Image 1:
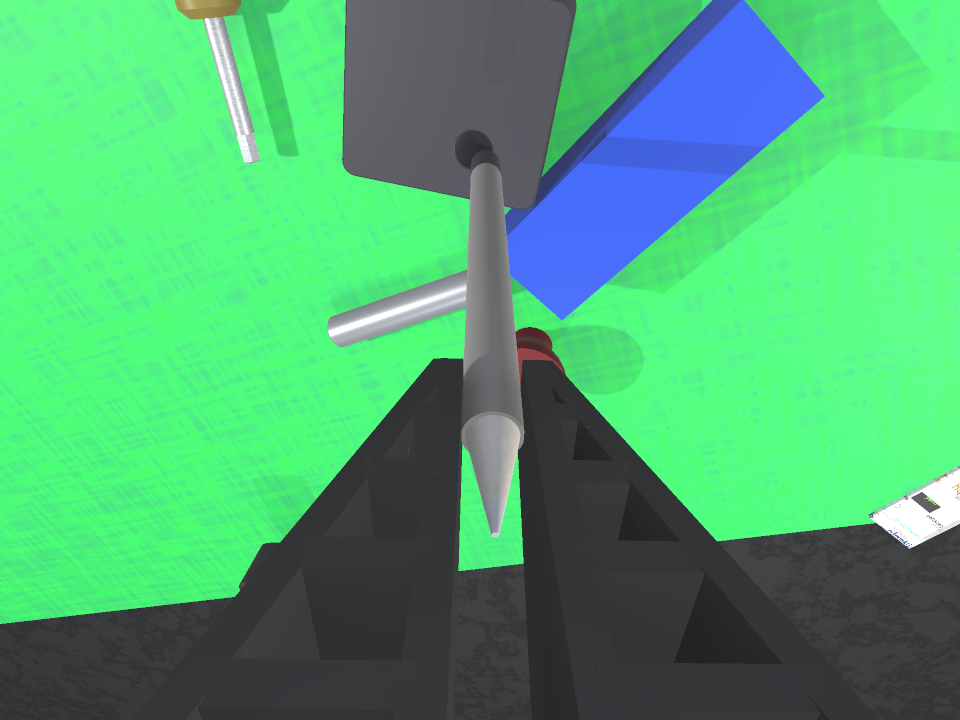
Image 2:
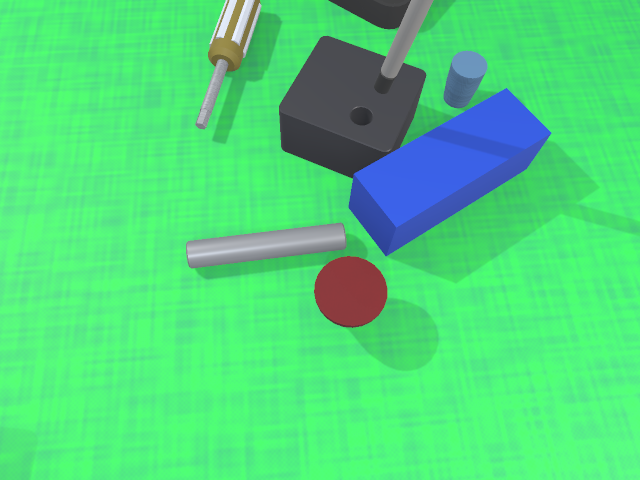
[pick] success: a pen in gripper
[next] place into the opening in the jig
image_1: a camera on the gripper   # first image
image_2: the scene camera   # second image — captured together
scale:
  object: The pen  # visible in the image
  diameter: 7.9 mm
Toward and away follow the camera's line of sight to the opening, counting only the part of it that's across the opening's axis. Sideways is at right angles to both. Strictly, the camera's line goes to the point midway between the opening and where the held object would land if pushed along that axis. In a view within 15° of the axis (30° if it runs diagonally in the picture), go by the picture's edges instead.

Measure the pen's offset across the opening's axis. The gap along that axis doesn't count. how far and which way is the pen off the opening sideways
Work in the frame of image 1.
4.9 mm right
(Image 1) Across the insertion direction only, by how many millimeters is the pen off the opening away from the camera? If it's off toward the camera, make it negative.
-5.6 mm
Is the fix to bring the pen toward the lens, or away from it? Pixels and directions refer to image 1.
Away from the lens, 5.6 mm.
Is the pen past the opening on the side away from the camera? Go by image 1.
No
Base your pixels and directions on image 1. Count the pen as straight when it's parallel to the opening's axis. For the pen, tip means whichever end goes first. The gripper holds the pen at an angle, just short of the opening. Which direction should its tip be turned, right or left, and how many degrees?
Right, 8 degrees
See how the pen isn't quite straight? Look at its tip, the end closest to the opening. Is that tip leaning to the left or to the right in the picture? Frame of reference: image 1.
Left
